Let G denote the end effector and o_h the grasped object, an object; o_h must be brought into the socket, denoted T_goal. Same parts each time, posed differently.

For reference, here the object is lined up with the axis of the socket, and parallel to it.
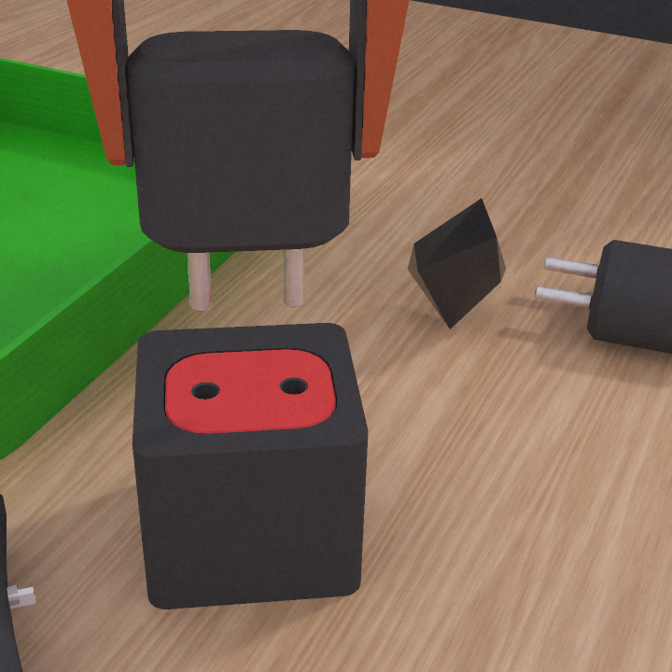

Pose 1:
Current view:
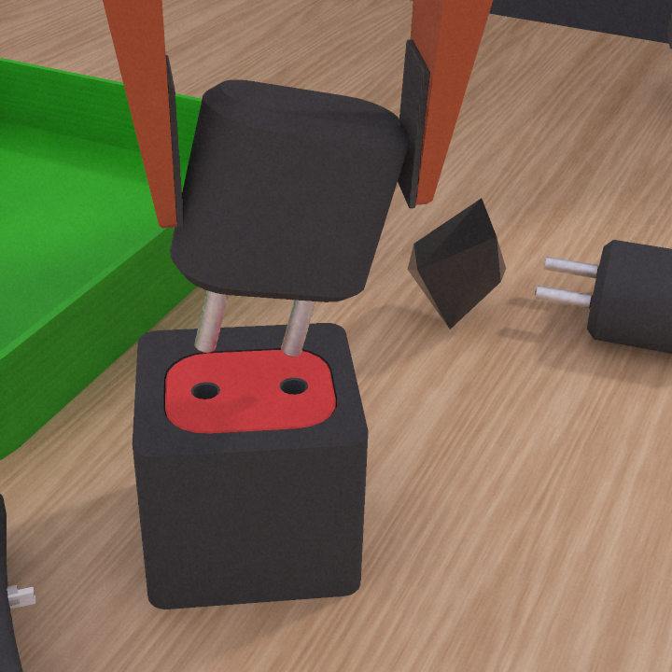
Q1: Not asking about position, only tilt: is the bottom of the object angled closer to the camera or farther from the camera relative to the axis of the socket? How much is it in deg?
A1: Closer, 3.9 degrees
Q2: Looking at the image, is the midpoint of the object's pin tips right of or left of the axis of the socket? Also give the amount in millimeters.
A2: 0 mm
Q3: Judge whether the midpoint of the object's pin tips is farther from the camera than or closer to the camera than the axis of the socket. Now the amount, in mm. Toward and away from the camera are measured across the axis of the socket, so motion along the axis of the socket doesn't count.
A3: Closer, 2 mm

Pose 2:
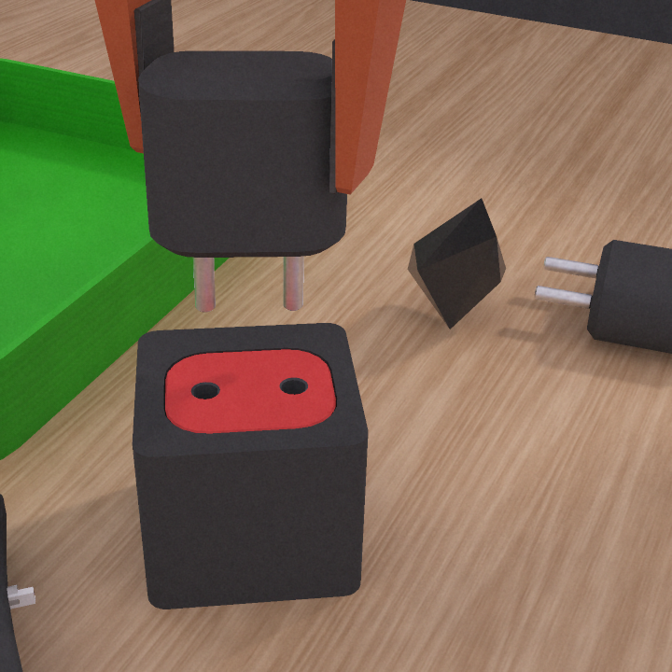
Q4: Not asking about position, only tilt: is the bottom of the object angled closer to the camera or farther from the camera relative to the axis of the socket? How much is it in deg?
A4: Farther, 0.2 degrees
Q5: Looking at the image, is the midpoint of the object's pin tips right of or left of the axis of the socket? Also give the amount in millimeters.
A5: 0 mm
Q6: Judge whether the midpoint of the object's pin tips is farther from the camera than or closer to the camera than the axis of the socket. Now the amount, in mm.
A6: Farther, 11 mm

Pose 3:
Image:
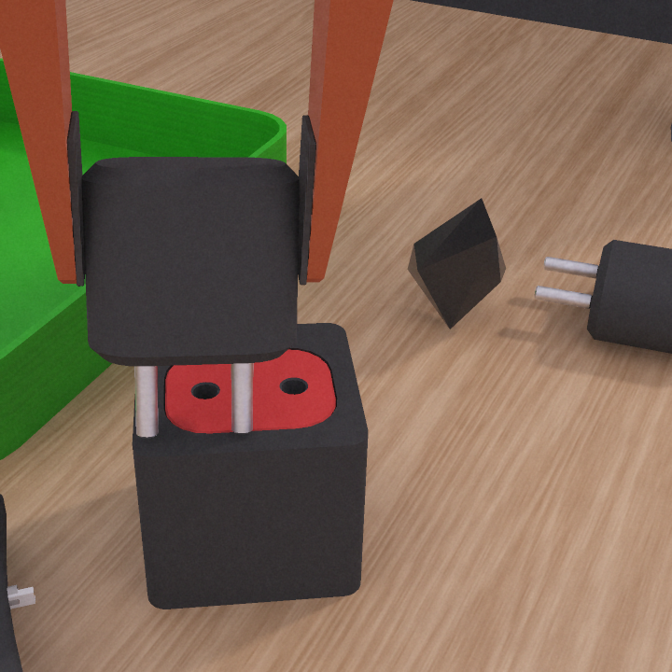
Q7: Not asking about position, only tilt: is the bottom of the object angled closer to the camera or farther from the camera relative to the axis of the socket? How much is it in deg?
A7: Closer, 16.9 degrees
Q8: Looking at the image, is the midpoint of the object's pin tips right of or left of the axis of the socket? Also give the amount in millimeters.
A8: Left, 12 mm
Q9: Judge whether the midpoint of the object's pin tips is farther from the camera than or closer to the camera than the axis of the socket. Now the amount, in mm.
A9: Closer, 16 mm

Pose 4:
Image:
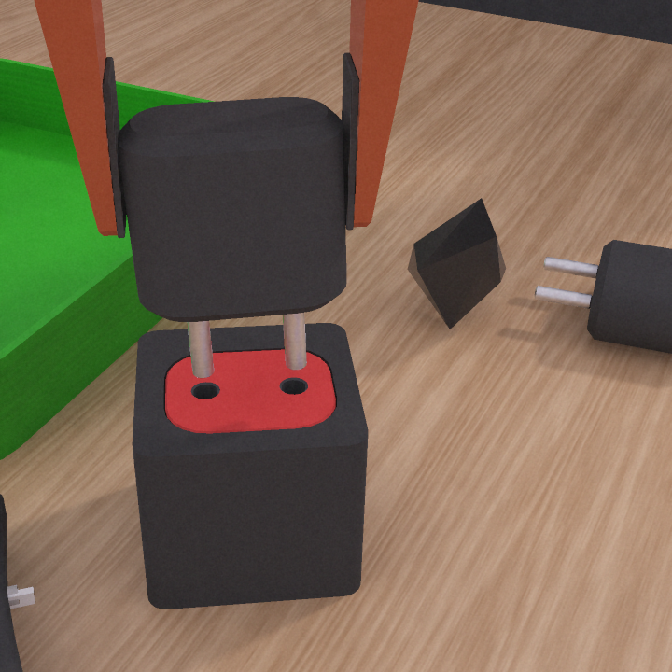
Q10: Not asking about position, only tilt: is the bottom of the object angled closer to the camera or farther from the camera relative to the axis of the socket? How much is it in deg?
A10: Closer, 2.1 degrees
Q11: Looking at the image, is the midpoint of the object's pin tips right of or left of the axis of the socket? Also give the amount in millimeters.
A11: 0 mm
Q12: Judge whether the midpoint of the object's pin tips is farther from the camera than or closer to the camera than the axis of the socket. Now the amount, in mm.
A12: Closer, 8 mm

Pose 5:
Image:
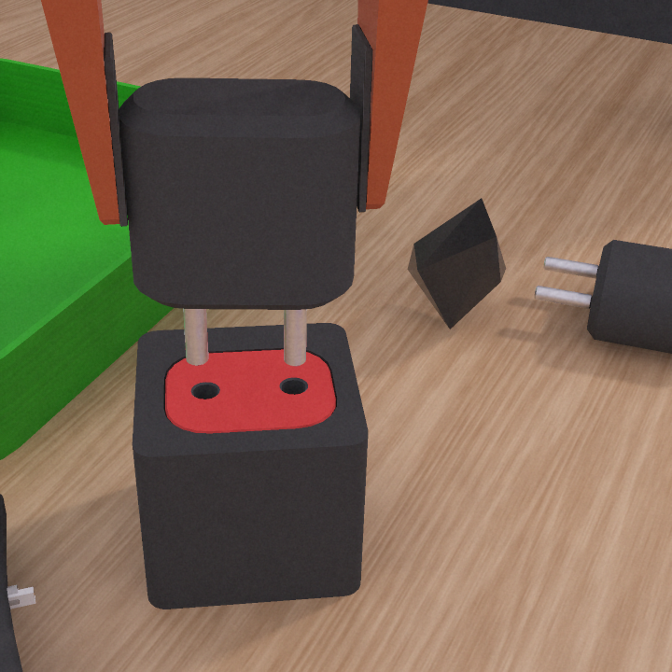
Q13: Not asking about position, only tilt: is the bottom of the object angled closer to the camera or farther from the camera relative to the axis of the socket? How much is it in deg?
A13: Farther, 0.5 degrees
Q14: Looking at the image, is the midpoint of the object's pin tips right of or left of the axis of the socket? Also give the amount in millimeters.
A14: Left, 1 mm
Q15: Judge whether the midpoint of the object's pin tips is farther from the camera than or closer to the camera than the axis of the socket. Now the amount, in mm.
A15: Closer, 15 mm

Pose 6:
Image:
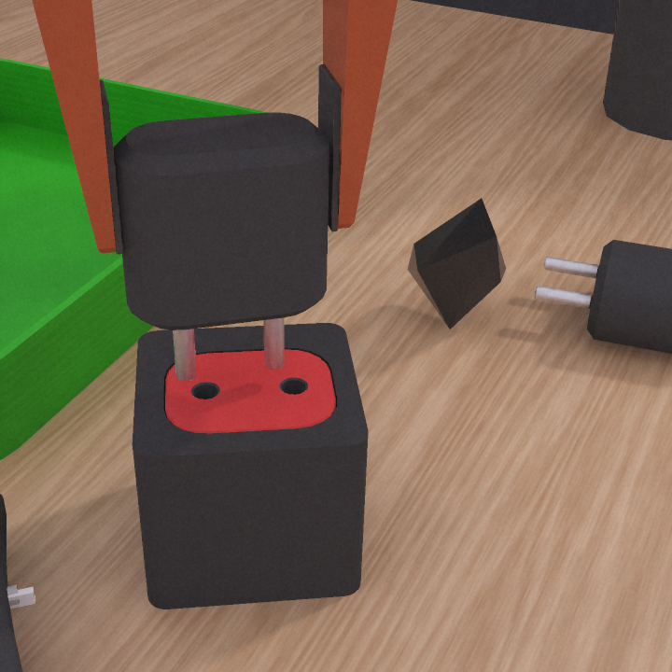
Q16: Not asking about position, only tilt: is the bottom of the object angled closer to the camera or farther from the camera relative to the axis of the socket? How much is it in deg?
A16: 0.0 degrees
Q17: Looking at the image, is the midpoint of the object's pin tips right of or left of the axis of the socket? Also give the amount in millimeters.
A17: Left, 4 mm
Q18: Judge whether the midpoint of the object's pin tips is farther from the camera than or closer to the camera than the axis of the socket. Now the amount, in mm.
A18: Farther, 1 mm

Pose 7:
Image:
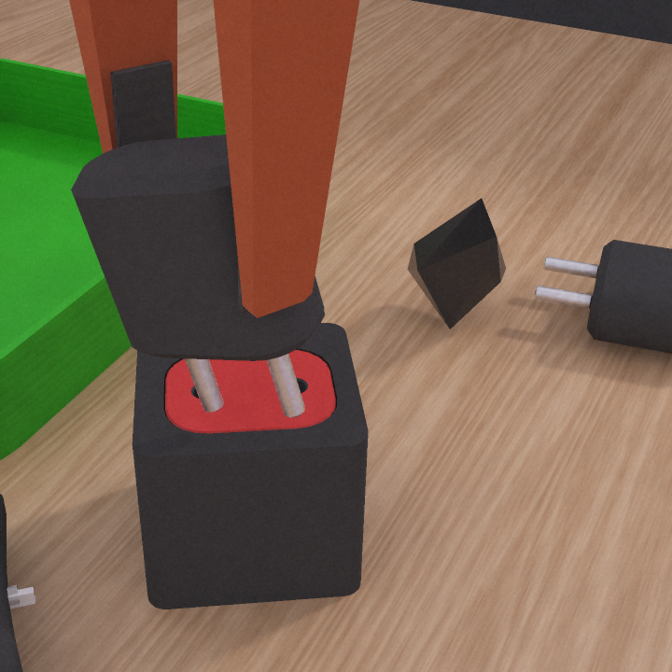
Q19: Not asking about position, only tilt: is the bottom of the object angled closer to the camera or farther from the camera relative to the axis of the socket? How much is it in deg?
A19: Closer, 5.8 degrees
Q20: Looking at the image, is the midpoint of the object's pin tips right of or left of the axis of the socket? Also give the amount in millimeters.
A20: Right, 1 mm
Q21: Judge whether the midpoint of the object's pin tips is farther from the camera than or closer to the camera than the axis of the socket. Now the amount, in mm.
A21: Closer, 18 mm
